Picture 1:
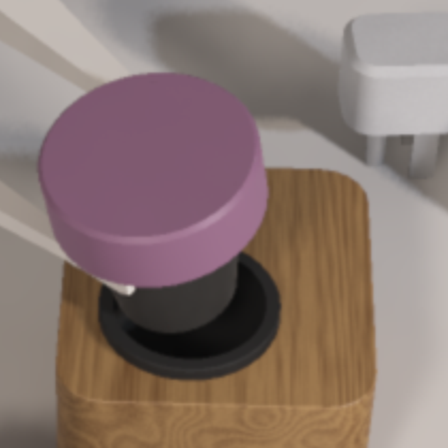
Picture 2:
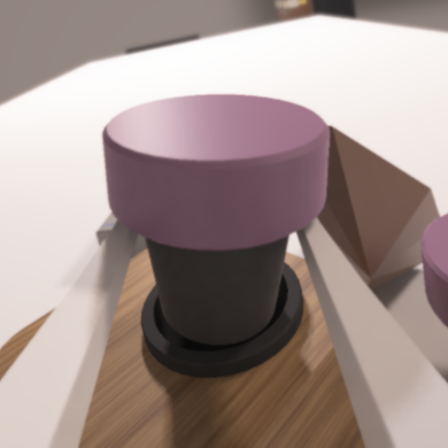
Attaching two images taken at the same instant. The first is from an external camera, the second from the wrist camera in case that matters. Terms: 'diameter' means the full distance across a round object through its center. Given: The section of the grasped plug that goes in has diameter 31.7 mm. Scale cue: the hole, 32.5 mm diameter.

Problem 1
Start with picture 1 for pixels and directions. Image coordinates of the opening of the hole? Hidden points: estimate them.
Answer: (189, 301)
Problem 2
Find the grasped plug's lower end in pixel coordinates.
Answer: (175, 283)
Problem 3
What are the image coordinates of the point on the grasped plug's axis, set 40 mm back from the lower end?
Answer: (150, 161)
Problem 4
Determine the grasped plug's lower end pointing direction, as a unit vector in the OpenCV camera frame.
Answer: [0.08, 0.63, 0.77]
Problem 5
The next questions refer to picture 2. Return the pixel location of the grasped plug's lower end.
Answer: (218, 298)
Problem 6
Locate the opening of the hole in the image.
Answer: (219, 295)
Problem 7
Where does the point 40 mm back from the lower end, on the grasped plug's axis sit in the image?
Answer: (214, 131)
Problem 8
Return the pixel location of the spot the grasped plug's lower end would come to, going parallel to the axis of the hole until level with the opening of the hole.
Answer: (220, 307)
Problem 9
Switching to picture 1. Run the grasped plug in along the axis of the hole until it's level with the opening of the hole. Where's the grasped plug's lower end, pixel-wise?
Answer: (175, 291)
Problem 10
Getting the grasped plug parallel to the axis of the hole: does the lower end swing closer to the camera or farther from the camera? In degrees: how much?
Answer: closer, 7°
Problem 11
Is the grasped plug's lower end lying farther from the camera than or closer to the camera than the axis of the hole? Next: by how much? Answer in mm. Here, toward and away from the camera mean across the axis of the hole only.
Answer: farther, 2.9 mm
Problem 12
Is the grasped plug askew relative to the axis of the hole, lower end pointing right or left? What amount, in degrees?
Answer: right, 8°
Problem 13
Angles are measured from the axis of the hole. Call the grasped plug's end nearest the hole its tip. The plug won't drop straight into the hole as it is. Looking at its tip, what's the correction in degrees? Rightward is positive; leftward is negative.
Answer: -8°
